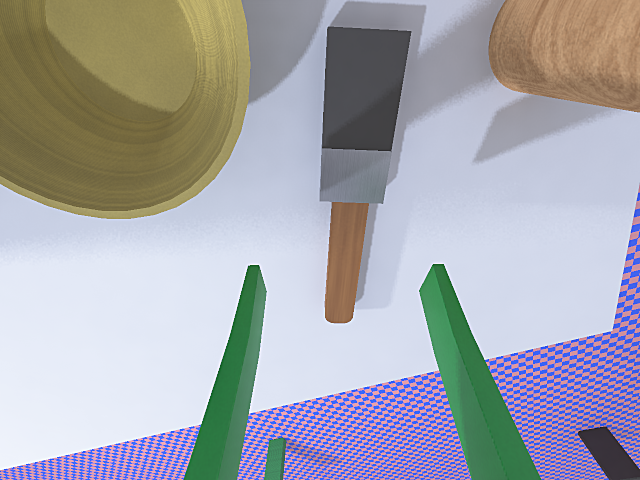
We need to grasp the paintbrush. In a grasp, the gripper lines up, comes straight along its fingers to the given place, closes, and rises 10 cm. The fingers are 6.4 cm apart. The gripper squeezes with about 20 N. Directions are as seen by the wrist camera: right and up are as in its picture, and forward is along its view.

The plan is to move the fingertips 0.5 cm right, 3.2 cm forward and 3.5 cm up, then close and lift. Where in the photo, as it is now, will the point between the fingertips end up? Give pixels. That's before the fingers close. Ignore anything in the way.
[350, 200]

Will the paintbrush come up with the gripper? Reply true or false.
true
